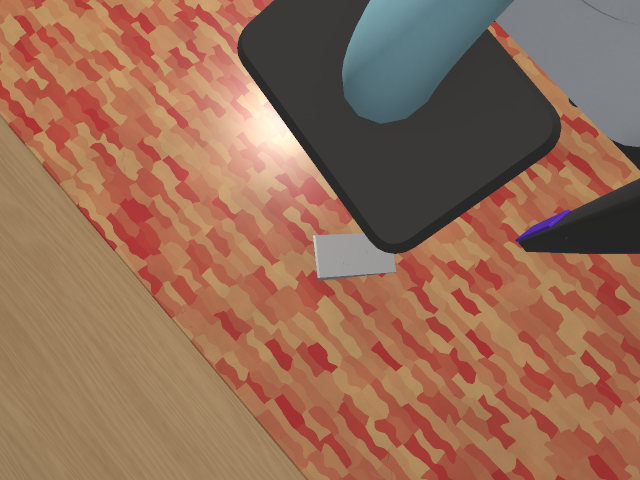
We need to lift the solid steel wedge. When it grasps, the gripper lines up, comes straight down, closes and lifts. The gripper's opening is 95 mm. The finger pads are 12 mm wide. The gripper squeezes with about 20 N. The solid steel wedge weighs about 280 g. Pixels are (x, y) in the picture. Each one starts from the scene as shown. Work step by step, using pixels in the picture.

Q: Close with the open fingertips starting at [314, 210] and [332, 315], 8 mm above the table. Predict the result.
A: Way in: clear.
The fingers overlap it by 16 mm from their tips.
Width at the pads: 36 mm
Once gripped, the pads press on it head-on.
Weight: about 280 g
Center of mass: [344, 256], 20 mm horizontally from the middle of where it's gripped
The pads can hold that.
Answer: It's held firmly, and lifts cleanly.

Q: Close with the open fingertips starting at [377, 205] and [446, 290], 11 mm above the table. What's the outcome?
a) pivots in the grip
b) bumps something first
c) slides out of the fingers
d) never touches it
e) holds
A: Way in: clear.
Between the pads: nothing. They close 8 mm short of it.
Answer: d

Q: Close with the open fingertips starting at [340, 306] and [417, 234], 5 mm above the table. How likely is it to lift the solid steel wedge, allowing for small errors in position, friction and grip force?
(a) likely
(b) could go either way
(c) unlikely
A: Way in: clear.
The fingers overlap it by 7 mm from their tips.
They meet a corner or a slope.
That's too steep for friction to hold.
Answer: c

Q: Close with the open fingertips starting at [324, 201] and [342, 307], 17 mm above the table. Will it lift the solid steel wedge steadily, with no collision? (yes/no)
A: Way in: clear.
The fingers overlap it by 5 mm from their tips.
Width at the pads: 37 mm
Once gripped, the pads press on it head-on.
Weight: about 280 g
Center of mass: [344, 256], 10 mm horizontally from the middle of where it's gripped
The pads can hold that.
Answer: yes

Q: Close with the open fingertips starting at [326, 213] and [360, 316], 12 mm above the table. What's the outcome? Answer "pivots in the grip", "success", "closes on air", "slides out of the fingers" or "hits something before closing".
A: Way in: clear.
The fingers overlap it by 8 mm from their tips.
Width at the pads: 38 mm
Once gripped, the pads press on it about 5° from head-on.
Weight: about 280 g
Center of mass: [344, 256], 5 mm horizontally from the middle of where it's gripped
The pads can hold that.
Answer: success

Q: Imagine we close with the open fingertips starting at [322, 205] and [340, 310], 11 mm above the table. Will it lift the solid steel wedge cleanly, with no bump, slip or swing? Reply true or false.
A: Way in: clear.
The fingers overlap it by 11 mm from their tips.
Width at the pads: 36 mm
Once gripped, the pads press on it head-on.
Weight: about 280 g
Center of mass: [344, 256], 12 mm horizontally from the middle of where it's gripped
The pads can hold that.
Answer: true
